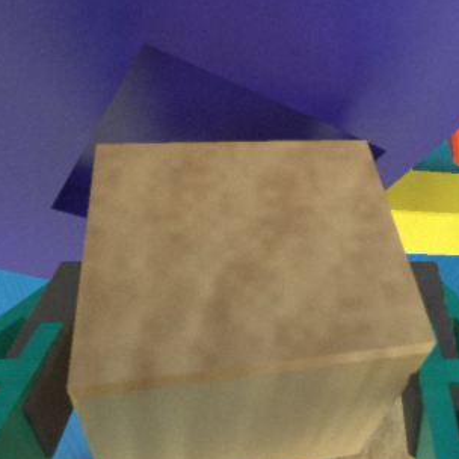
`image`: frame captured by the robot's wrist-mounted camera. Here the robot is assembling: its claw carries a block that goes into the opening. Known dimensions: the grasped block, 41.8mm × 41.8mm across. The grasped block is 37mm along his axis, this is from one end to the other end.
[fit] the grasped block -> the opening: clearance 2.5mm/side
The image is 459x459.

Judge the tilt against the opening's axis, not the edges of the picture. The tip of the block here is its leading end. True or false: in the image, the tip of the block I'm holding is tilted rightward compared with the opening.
False
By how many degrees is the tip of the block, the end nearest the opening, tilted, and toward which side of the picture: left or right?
6.6° to the left
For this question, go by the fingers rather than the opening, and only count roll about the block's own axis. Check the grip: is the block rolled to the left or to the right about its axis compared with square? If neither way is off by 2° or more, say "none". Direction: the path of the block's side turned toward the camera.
Right
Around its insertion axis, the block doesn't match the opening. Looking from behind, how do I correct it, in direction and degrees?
Clockwise by 24.7°
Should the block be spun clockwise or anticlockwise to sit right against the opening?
clockwise
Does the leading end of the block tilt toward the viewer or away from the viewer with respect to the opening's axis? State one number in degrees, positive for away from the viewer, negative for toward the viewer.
1.8
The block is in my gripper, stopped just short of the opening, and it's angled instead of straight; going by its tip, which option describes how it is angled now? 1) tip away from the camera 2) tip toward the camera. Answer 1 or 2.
1
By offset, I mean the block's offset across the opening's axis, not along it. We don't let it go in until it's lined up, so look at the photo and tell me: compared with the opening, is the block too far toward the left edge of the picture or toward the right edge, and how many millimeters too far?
Toward the right edge, 3.4 mm
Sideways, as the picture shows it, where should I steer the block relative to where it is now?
Further left
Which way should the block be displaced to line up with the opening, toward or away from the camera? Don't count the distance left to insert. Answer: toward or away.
toward
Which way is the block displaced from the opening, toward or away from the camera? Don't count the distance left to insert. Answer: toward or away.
away
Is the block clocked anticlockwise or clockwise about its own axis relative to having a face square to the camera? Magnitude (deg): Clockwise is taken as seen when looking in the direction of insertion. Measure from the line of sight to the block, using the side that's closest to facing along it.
Clockwise, 6.8°
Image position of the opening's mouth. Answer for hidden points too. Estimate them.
(215,180)
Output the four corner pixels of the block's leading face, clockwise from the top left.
(103,144), (359,140), (318,269), (123,284)
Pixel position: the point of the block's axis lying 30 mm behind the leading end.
(248,383)
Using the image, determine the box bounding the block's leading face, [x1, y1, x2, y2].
[103, 140, 359, 284]
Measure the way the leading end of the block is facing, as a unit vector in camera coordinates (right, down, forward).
[-0.20, -0.71, 0.68]
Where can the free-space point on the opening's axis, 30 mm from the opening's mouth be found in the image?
(204,333)
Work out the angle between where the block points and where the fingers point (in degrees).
18.5°
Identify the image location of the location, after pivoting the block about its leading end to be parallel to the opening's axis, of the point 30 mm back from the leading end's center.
(224,387)
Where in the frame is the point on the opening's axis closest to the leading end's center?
(213,213)
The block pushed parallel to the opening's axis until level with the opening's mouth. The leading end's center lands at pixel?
(233,185)
